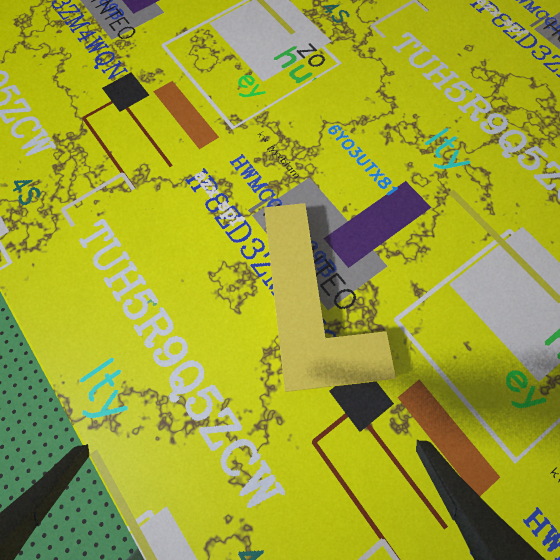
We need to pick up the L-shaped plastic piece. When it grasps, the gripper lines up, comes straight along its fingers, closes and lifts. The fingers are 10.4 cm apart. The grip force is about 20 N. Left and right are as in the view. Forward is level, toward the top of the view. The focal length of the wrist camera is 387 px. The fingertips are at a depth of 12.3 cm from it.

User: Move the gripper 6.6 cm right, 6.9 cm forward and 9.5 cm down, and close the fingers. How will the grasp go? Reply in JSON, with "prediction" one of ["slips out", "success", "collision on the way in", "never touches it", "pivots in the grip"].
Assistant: {"prediction": "collision on the way in"}

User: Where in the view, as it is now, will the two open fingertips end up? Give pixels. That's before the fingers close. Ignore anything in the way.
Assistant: (289, 308) and (461, 306)
